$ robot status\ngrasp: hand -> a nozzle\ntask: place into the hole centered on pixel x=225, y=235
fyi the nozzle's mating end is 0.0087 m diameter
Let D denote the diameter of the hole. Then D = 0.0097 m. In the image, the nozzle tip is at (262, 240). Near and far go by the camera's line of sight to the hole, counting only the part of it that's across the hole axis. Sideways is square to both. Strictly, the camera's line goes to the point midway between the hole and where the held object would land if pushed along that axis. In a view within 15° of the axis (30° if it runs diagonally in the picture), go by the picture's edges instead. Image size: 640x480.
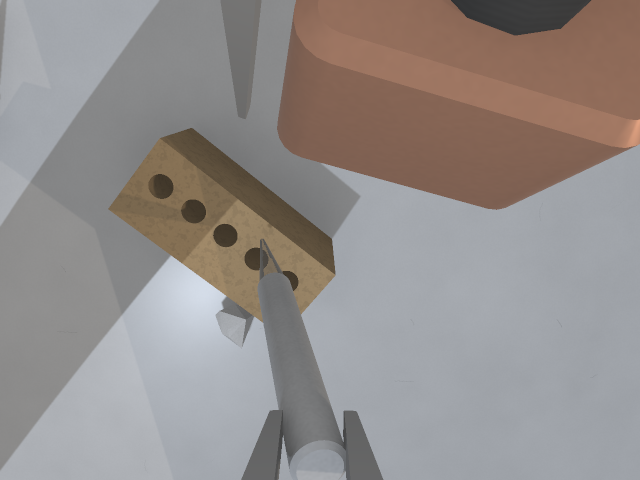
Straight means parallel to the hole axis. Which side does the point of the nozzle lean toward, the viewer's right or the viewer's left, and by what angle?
The viewer's left, 10.4°
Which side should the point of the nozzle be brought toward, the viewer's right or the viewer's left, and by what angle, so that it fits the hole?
The viewer's right, 10.4°
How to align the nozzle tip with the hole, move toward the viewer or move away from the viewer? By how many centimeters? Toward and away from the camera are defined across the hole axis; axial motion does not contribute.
away, 0.7 cm
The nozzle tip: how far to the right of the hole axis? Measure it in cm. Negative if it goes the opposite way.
1.4
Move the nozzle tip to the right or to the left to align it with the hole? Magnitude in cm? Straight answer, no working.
left, 1.4 cm
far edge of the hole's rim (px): (220, 246)
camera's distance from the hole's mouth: 21.0 cm
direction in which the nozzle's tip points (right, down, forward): [-0.18, -0.32, 0.93]
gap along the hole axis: 0.9 cm
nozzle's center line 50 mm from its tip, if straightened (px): (244, 289)
